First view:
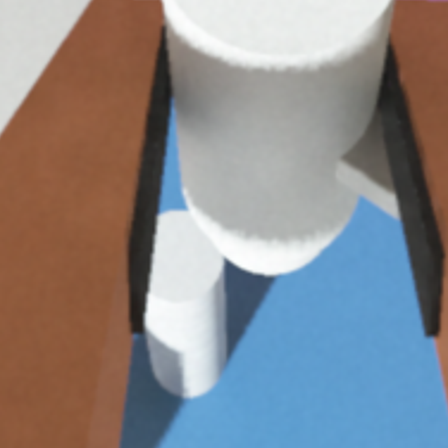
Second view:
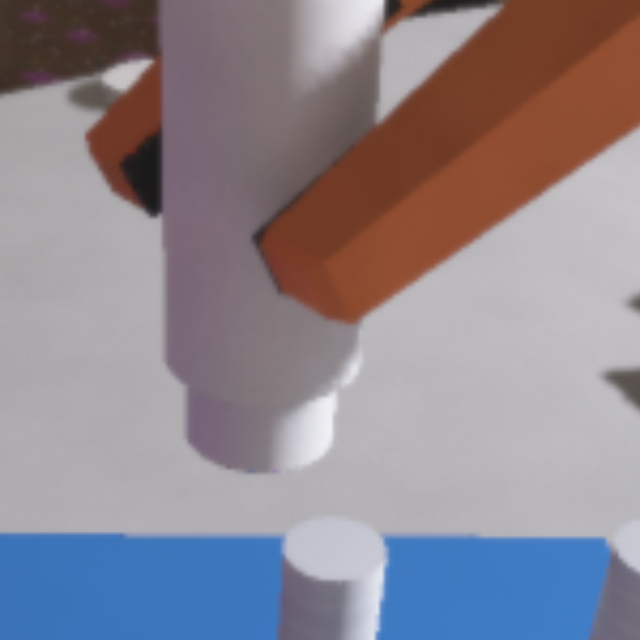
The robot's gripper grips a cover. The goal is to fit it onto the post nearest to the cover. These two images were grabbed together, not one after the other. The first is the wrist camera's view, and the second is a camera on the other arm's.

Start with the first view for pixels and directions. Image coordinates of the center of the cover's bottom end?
(269, 204)

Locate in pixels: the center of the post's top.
(178, 255)

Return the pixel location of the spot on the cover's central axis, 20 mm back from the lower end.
(273, 116)

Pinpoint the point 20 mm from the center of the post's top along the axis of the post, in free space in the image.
(170, 175)

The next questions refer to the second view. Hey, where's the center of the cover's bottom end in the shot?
(258, 433)

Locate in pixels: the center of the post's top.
(334, 548)

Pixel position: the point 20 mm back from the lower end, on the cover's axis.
(265, 249)

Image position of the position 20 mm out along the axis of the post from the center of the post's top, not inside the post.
(349, 372)

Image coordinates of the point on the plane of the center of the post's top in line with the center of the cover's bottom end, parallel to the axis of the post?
(255, 504)

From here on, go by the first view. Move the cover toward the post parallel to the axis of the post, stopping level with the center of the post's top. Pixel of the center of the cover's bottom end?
(268, 237)

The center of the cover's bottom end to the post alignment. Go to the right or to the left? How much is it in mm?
10.3 mm left

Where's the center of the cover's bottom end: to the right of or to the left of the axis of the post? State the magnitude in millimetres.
10.3 mm right

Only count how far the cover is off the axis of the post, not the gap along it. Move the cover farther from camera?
No

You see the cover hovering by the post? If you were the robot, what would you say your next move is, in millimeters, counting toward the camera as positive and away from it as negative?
+1.6 mm

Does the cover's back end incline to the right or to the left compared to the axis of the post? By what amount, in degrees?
0 deg
